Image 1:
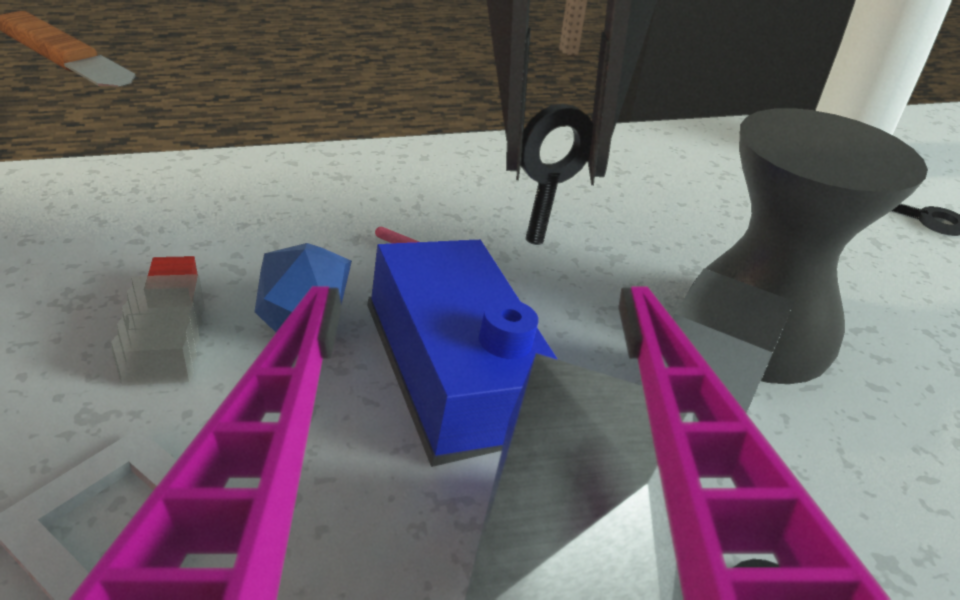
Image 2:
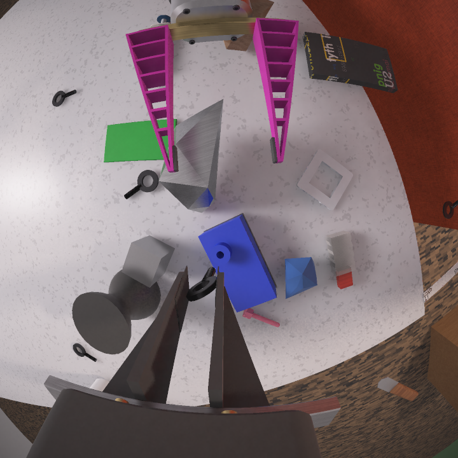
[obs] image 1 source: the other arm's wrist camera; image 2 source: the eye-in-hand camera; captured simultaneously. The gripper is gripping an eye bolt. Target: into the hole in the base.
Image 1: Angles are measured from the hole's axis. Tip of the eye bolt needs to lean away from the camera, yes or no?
Yes

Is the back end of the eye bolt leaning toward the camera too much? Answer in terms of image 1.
No

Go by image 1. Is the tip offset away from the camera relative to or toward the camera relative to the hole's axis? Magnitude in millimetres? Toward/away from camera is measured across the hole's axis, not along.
away, 5.1 mm

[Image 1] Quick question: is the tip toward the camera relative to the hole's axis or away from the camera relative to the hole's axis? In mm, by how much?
away, 5.1 mm

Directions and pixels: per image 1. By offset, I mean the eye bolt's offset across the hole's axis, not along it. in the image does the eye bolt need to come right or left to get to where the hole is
left

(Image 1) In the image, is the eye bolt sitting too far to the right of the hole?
Yes

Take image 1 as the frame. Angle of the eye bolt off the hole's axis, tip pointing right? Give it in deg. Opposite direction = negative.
0.7
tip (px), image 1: (534, 240)
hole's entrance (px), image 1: (511, 315)
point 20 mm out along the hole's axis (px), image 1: (524, 264)
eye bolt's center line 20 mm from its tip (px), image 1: (548, 181)
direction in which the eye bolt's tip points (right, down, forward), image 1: [-0.17, 0.83, 0.54]
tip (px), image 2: (212, 270)
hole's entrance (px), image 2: (220, 255)
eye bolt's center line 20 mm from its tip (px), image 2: (206, 281)
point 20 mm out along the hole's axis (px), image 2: (215, 261)
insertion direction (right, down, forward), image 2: [0.14, -0.16, 0.98]
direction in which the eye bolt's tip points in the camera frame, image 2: [0.13, -0.21, 0.97]
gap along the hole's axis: 25.9 mm
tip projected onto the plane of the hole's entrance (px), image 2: (218, 260)
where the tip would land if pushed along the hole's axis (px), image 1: (517, 307)

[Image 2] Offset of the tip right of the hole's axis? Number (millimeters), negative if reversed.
-1.7

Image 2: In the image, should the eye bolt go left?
No

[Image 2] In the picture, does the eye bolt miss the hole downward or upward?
It misses downward in the picture.

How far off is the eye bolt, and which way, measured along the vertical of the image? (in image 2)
5.0 mm toward the bottom
